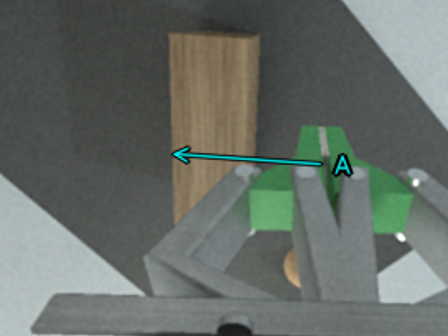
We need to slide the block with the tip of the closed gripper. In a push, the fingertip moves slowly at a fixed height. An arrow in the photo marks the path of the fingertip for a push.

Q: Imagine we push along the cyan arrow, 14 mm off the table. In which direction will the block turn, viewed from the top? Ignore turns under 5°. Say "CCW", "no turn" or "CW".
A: CW
